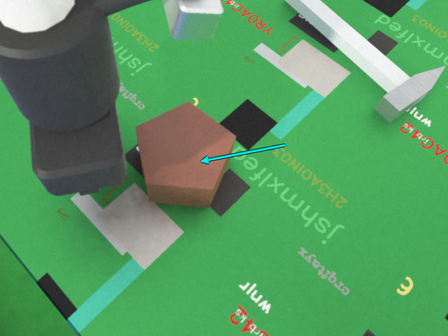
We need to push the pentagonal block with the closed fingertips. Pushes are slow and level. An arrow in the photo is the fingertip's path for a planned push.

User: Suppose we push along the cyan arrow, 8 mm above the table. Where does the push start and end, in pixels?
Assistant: From (284, 145) to (202, 161)

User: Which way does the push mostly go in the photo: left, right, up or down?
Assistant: left

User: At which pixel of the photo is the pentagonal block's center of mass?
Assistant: (183, 157)

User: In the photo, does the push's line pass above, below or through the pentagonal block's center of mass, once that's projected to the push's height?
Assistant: Through it

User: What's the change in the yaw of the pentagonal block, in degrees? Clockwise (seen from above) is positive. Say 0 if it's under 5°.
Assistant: 0
